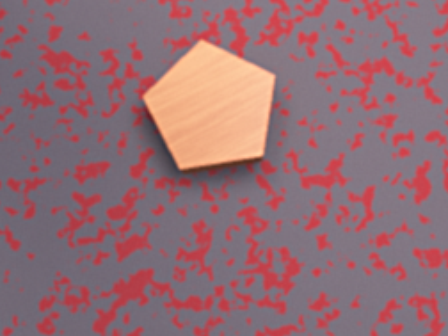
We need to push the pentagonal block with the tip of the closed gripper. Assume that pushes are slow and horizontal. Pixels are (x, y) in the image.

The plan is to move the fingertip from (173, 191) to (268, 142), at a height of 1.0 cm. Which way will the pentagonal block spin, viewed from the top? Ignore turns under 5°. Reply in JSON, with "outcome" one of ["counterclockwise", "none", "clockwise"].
{"outcome": "counterclockwise"}
